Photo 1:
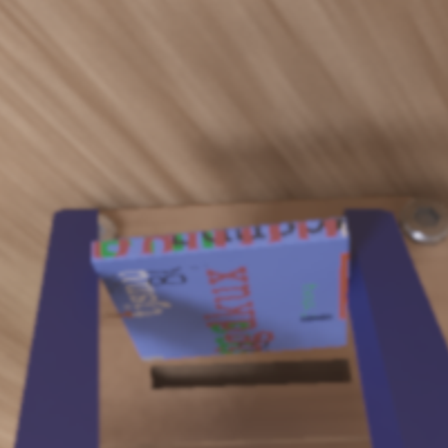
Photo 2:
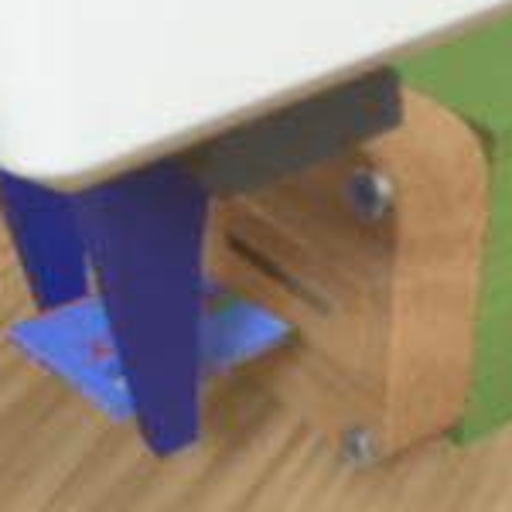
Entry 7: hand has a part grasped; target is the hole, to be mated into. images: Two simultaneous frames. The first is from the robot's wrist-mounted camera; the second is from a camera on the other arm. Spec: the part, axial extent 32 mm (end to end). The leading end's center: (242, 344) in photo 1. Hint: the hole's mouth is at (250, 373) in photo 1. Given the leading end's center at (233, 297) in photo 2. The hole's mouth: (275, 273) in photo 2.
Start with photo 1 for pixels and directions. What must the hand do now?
Tilt the part's back end 5 degrees right and 7 degrees to the far side, pivoting on its leading end. Move the part 1 mm right. Then guide it straight in.
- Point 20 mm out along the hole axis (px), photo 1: (255, 301)
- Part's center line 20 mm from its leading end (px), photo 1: (227, 284)
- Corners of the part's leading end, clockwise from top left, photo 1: (142, 344), (343, 328), (345, 345), (143, 361)
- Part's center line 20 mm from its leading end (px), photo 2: (127, 343)
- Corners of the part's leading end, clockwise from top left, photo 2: (179, 258), (291, 326), (289, 339), (179, 270)
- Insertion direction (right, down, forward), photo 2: [0.81, -0.38, 0.45]
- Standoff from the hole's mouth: 9 mm
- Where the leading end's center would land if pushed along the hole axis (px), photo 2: (280, 276)
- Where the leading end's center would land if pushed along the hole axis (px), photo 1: (240, 374)
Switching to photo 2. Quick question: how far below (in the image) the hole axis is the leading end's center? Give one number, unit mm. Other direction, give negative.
1
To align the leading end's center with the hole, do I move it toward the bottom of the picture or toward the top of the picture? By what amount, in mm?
1 mm up
